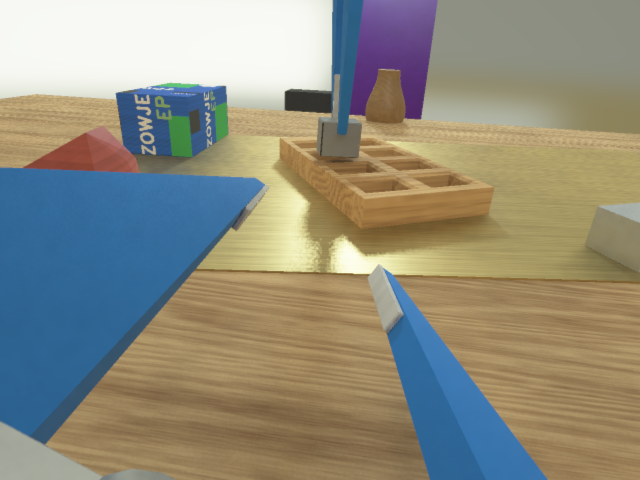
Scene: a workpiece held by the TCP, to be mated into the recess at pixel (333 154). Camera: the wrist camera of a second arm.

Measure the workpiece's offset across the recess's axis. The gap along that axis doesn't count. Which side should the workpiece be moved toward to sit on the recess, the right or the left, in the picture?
left
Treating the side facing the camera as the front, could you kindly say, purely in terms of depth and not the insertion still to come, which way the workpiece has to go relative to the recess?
Toward the back
